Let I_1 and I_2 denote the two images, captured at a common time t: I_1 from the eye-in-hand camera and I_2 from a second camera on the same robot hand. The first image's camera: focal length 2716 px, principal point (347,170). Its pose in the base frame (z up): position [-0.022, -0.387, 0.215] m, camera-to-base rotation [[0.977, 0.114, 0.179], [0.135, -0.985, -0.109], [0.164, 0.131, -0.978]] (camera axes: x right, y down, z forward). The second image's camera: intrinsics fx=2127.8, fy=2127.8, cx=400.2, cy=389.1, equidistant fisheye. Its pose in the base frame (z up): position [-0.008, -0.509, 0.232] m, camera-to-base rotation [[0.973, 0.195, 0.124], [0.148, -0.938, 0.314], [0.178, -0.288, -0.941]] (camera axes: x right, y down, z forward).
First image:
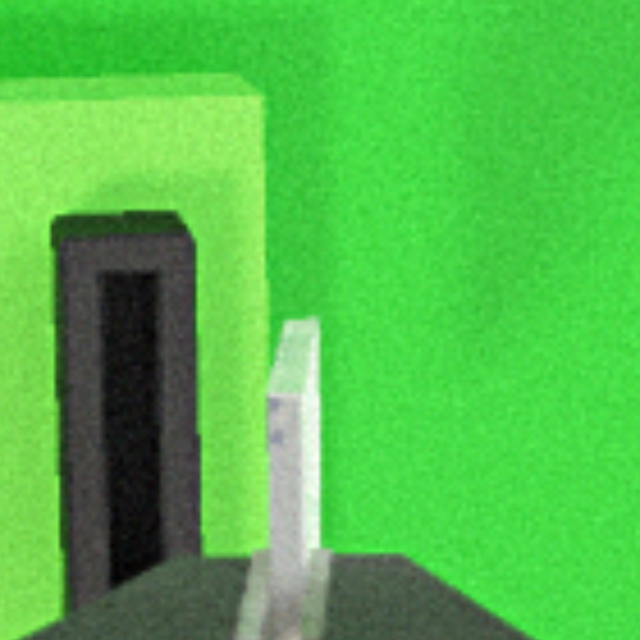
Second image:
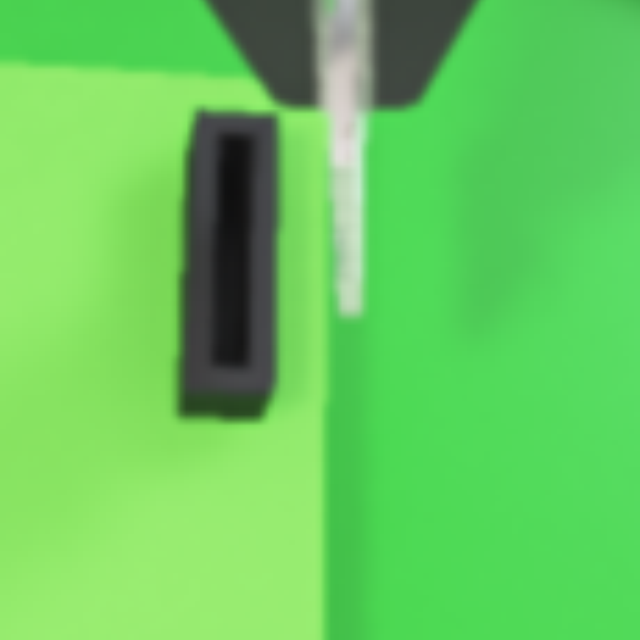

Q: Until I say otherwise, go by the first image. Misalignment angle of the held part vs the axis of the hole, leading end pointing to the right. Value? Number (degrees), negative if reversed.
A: 10.1
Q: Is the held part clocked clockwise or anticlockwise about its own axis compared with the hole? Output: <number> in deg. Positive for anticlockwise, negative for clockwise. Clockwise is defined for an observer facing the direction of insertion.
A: -0.5
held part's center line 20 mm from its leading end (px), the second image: (347,103)
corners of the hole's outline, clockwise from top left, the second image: (219,131), (254,133), (249,366), (212,364)
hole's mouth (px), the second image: (233,246)
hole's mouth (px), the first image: (133,454)
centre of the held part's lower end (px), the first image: (304,499)
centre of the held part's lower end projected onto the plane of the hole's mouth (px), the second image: (329,253)
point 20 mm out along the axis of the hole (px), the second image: (256,172)
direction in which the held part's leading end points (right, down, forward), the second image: [0.00, 0.35, 0.94]
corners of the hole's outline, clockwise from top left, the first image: (102,276), (155,274), (164,628), (112,631)
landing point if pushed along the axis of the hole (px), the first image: (273,448)
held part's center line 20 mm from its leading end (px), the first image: (294,565)
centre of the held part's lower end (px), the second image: (351,201)
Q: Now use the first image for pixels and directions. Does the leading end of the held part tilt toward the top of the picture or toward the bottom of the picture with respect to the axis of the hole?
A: down
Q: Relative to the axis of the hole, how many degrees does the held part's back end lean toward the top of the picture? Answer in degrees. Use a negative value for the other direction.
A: 3.6
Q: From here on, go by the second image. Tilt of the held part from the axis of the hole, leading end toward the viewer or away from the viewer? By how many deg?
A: 0.5 degrees toward
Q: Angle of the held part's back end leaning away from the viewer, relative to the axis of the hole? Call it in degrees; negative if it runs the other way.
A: 0.5
